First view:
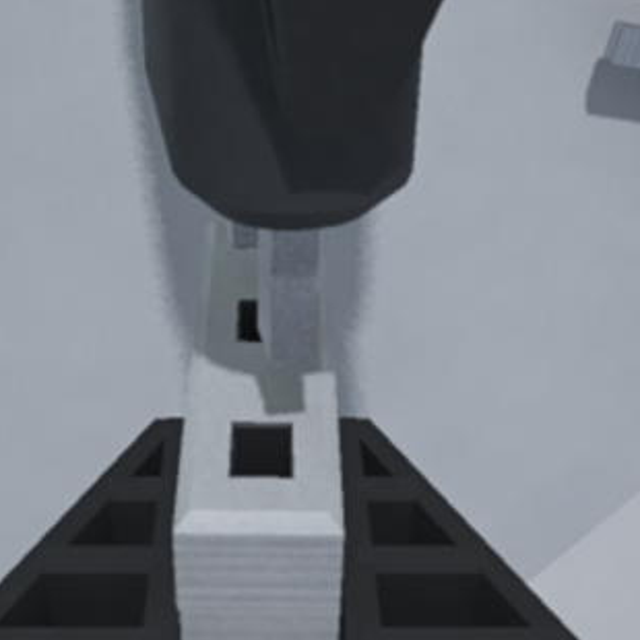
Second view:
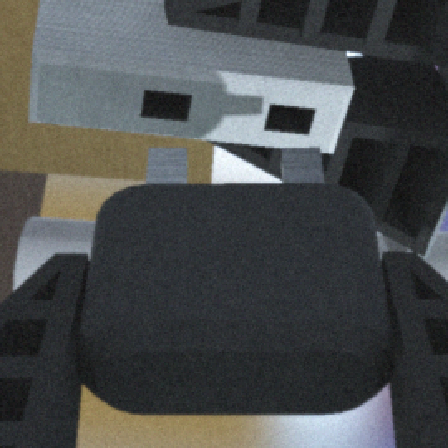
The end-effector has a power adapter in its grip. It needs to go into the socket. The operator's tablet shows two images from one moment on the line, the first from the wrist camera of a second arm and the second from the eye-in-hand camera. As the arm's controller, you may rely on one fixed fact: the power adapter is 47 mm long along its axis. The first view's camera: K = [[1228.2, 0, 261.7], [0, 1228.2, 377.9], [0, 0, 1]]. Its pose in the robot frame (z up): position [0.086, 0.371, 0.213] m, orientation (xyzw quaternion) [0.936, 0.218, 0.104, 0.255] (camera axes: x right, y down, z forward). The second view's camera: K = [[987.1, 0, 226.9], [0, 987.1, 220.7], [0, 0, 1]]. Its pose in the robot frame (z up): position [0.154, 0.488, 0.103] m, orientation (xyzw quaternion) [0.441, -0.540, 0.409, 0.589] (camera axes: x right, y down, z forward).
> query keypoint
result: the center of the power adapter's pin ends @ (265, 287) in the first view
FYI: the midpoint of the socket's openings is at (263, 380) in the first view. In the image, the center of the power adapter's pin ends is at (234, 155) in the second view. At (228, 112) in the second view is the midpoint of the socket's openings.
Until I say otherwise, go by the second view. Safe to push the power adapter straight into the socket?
Not yet. Tilt the power adapter's rear end 3° right, pivoting on its tip. Turn it 10° clockwise, as seen from its rear end. Then push it straight in.
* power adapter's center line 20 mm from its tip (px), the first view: (266, 87)
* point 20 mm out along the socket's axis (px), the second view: (234, 189)
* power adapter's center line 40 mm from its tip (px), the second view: (235, 341)
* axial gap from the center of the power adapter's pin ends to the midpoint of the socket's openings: 11 mm
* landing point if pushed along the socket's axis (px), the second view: (231, 112)
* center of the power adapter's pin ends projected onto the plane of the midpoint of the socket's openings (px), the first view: (264, 382)
